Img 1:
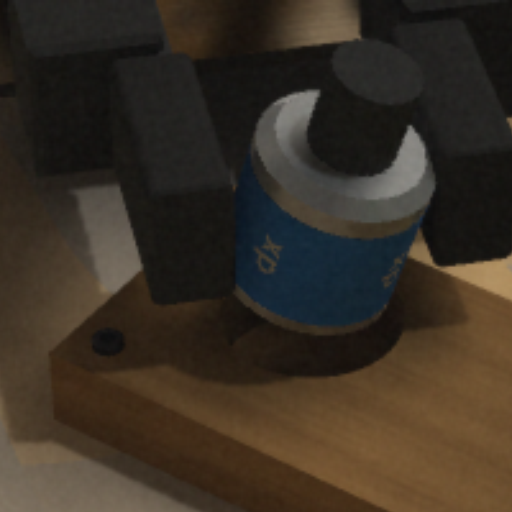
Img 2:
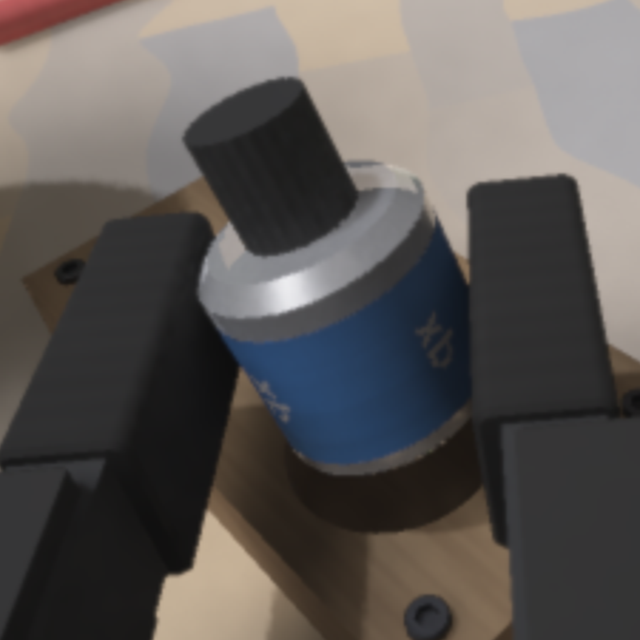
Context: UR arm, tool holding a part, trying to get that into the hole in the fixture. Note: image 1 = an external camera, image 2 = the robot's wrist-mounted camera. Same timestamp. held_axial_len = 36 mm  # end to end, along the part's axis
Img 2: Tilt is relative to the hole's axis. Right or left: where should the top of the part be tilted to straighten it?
right
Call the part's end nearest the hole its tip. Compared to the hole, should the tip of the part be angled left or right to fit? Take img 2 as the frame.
Left.
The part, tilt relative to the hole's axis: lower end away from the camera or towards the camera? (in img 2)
Towards
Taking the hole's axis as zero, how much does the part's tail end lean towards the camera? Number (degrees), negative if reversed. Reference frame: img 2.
-10.4
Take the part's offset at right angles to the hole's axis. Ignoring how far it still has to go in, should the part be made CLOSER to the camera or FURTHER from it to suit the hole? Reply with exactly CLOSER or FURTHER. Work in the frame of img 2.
FURTHER
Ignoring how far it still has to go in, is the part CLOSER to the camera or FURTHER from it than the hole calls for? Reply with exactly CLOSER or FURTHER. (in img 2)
CLOSER
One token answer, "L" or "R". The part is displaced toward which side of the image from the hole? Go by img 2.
R
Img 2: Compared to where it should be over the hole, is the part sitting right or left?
right
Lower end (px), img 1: x=300, y=279
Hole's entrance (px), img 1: x=312, y=315
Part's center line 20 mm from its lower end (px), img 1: x=342, y=168
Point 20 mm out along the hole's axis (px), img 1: x=312, y=195
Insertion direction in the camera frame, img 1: [-0.02, 0.69, 0.72]
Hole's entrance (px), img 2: x=394, y=433
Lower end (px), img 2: x=399, y=399
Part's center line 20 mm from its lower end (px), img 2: x=320, y=252
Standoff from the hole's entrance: 6 mm
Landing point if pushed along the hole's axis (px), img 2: x=407, y=435
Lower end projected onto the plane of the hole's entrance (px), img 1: x=300, y=315
